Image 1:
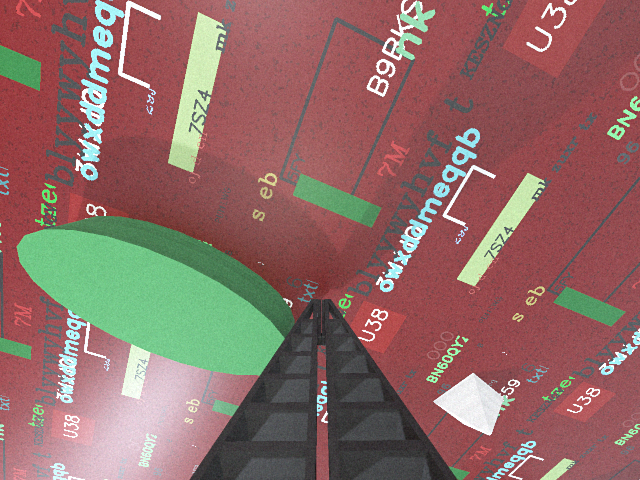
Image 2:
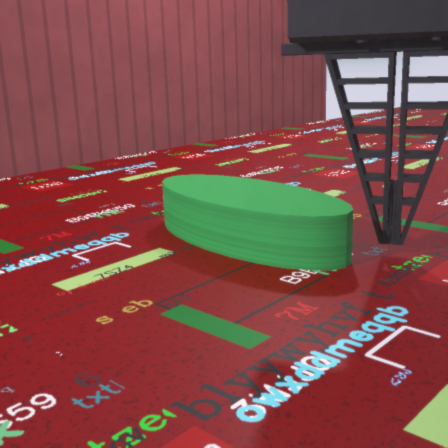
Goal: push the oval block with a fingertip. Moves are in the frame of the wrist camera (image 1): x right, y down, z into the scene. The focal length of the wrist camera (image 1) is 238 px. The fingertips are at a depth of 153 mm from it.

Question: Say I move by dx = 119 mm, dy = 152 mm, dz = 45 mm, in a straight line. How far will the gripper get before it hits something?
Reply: All the way

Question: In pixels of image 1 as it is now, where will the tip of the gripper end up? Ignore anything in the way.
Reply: (463, 471)

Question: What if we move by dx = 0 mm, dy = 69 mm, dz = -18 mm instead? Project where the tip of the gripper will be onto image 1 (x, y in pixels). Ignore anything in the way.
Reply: (321, 432)

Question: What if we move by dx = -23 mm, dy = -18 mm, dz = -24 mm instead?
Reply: (279, 282)

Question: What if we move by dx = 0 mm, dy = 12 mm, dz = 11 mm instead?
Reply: (321, 315)
